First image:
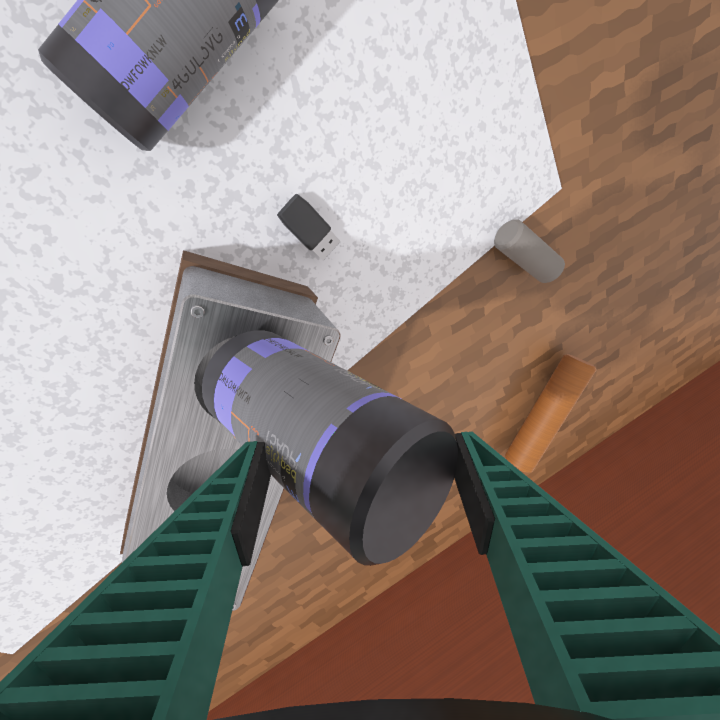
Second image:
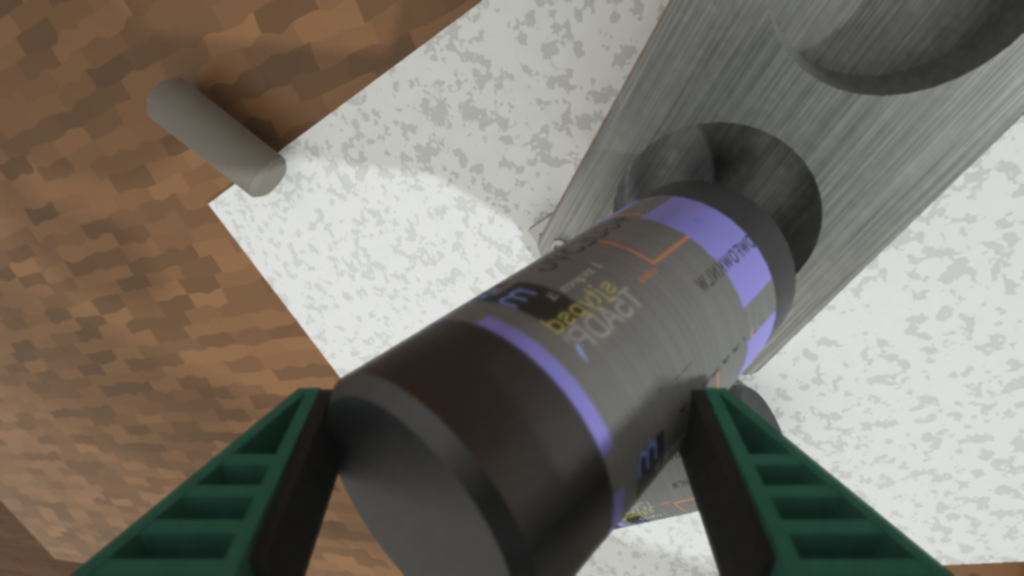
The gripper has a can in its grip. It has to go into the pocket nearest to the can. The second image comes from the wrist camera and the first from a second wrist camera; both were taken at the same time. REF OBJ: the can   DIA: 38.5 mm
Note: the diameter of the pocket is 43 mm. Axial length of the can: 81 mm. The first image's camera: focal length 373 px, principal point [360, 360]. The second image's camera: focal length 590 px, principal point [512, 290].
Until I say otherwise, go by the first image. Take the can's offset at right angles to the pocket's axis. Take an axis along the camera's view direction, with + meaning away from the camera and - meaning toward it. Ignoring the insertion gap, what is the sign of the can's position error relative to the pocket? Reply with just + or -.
-
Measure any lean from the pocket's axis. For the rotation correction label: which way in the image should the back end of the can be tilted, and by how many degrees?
Left, 21°
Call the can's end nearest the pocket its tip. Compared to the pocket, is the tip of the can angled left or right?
Left.
